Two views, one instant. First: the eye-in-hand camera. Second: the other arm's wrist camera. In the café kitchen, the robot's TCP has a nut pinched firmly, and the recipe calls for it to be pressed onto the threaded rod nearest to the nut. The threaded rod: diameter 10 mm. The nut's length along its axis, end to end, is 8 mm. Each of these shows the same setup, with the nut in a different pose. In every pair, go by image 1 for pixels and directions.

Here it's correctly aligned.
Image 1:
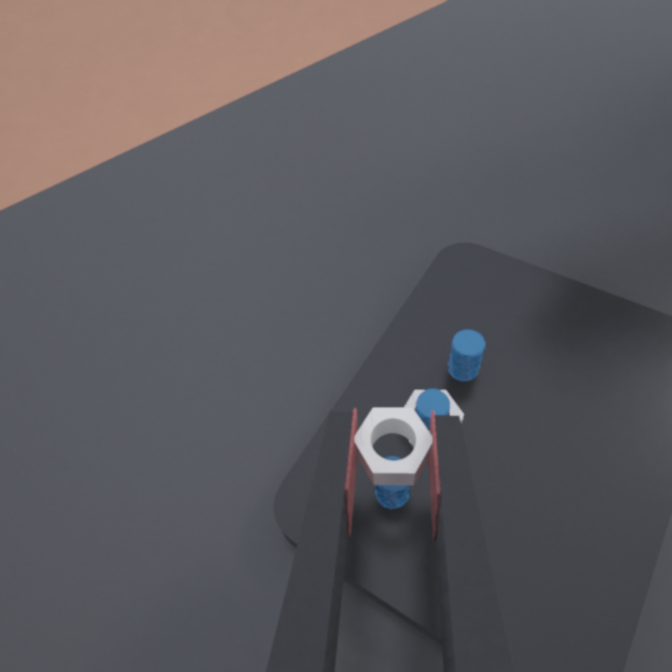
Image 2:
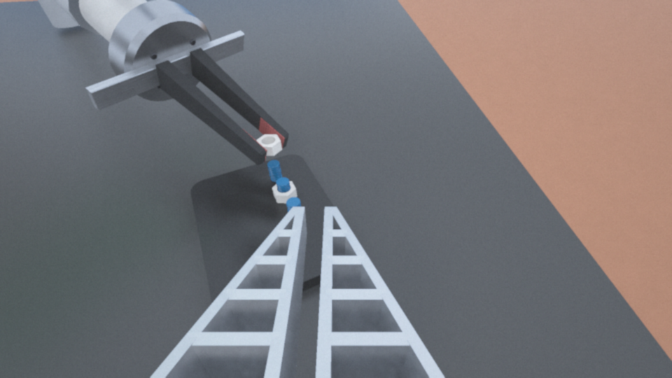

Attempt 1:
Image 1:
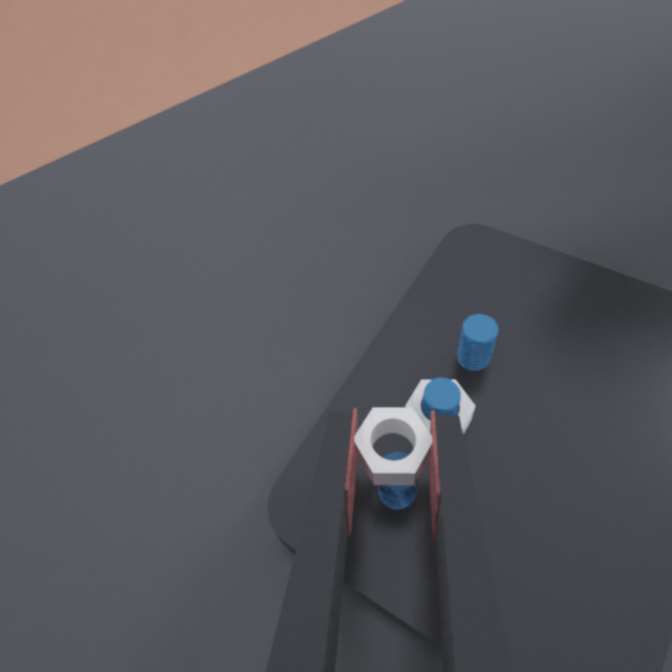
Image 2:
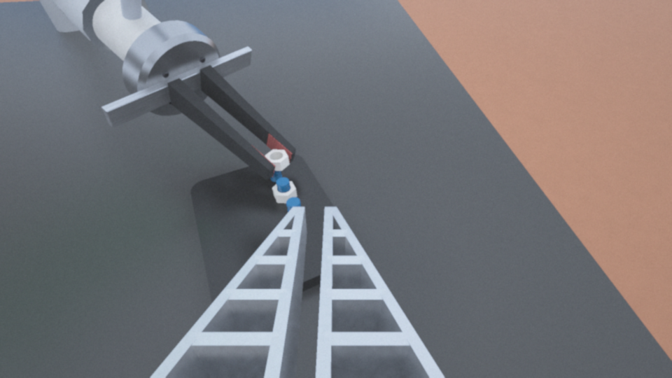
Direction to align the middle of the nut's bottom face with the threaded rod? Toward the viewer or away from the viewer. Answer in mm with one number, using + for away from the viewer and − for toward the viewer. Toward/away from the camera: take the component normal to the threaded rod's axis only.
-4
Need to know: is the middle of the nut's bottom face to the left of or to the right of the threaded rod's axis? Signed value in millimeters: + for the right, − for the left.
-1
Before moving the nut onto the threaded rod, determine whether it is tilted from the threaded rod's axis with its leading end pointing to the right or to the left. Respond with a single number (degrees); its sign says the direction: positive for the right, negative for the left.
0
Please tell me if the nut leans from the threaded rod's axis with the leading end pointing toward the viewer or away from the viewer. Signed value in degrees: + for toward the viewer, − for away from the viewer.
0
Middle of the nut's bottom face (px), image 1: [393, 453]
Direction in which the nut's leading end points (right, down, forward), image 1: [0.08, 0.56, 0.83]
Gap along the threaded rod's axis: 0 mm

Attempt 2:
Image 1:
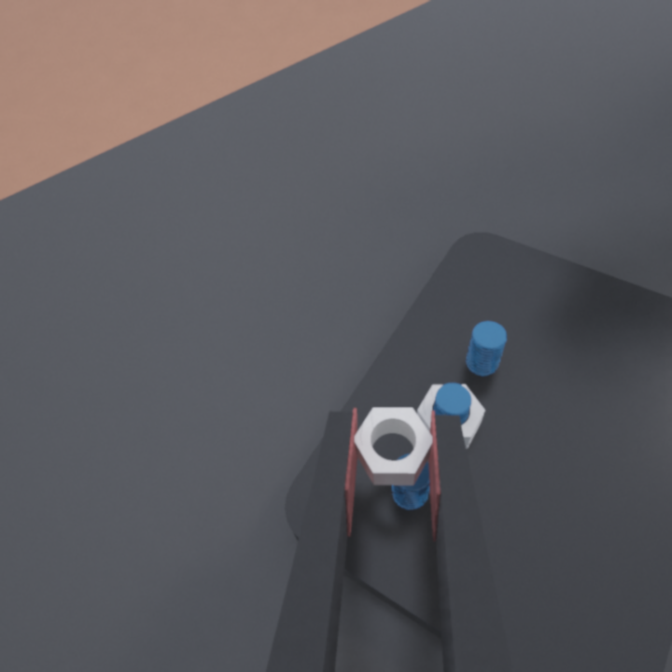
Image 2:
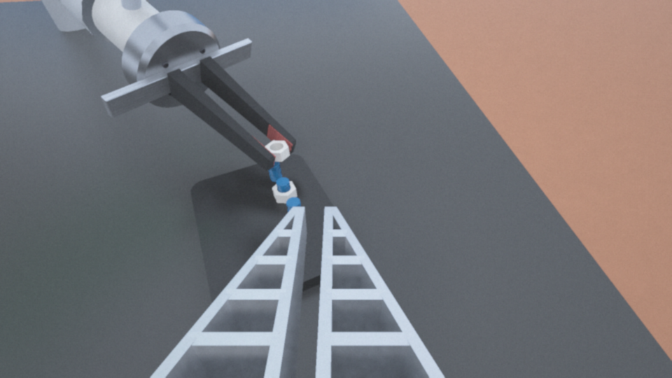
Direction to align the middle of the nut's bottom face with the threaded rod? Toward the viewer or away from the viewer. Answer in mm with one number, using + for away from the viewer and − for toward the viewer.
-2
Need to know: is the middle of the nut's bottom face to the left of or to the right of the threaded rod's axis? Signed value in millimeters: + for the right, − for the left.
-5
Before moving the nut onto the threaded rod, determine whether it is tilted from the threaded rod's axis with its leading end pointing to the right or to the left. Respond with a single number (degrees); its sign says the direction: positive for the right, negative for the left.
0
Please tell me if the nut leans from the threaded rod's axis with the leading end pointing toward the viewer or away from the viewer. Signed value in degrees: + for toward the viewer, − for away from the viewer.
0
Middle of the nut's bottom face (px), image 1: [393, 453]
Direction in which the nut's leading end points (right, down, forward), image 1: [0.08, 0.56, 0.83]
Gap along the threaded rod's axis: 6 mm

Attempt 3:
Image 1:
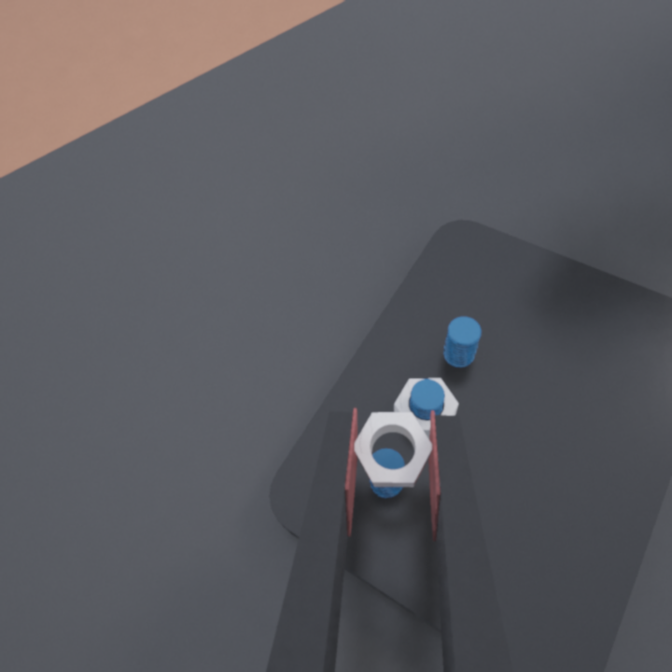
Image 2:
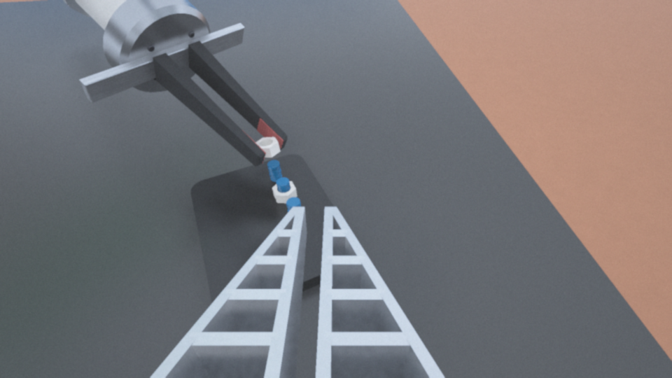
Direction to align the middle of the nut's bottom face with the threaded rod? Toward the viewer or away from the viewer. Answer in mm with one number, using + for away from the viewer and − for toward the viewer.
0
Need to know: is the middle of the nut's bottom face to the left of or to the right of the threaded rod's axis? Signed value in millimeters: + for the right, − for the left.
2
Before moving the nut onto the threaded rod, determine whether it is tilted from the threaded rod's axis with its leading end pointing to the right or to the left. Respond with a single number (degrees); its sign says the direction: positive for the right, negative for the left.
1
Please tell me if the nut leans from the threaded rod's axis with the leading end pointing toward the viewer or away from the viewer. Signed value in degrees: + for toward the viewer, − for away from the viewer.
-7
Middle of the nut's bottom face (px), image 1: [393, 453]
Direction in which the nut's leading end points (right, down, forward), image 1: [0.11, 0.38, 0.92]
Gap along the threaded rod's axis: 12 mm
